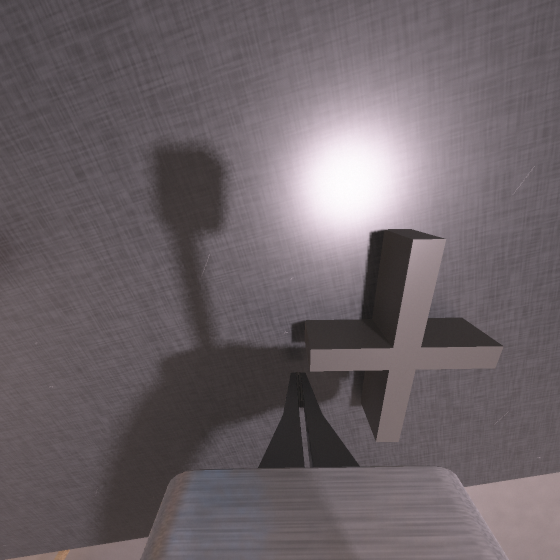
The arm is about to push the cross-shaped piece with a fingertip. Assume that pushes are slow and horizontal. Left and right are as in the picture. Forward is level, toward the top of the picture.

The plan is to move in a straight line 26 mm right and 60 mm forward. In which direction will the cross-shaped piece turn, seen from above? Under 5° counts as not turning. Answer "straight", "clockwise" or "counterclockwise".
clockwise
